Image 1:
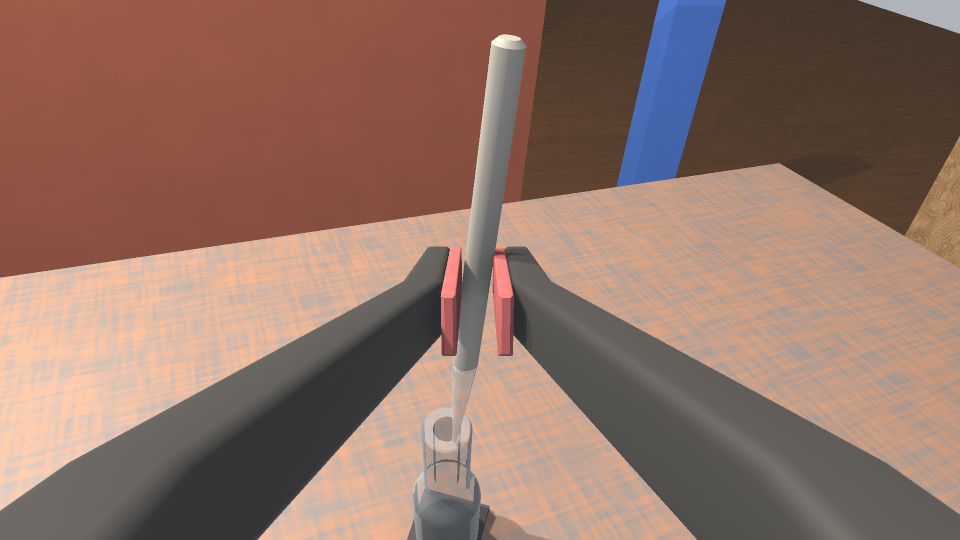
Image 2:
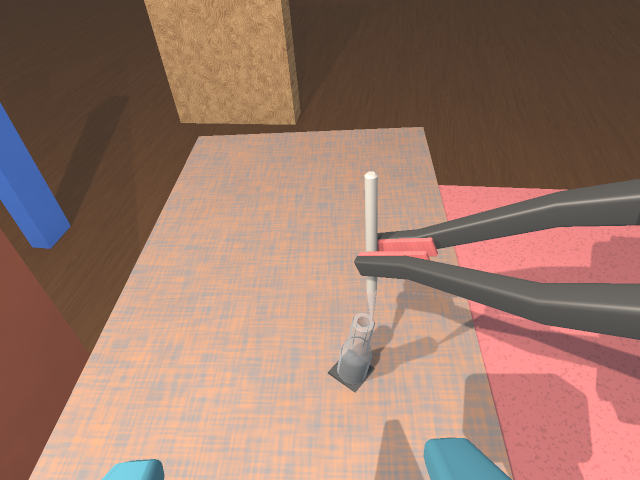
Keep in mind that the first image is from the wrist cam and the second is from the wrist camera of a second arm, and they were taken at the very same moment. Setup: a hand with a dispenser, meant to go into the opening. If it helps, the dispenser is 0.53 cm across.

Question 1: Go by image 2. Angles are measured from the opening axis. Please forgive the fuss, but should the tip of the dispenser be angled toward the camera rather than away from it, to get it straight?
No
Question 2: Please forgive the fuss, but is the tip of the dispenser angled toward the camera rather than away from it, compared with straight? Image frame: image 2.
Yes
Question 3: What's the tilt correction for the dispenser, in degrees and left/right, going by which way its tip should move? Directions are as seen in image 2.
10° left
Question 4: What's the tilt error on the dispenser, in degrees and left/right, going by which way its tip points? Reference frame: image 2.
10° right
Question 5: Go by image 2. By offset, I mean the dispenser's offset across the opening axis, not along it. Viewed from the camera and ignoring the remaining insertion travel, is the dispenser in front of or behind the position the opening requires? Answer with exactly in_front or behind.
behind
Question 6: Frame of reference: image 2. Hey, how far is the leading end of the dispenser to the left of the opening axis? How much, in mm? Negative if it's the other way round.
-4
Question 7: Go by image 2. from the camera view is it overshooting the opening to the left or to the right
to the right
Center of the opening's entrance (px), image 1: (446,428)
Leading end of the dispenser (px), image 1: (454,440)
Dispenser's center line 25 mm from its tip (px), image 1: (465,360)
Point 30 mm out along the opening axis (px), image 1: (446,350)
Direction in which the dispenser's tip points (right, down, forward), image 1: [-0.11, 0.82, 0.56]
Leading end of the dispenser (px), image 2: (371,320)
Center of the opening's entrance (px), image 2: (363,321)
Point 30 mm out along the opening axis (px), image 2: (371,288)
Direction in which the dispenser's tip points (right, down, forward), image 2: [0.08, 0.77, 0.63]
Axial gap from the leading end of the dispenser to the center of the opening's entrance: 1 mm
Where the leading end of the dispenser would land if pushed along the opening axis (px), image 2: (371,321)
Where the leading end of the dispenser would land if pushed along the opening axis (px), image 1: (454,443)
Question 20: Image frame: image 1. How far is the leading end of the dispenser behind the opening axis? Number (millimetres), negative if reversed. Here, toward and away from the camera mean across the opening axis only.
-4
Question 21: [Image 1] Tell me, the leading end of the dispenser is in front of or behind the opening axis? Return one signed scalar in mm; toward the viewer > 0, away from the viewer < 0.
4
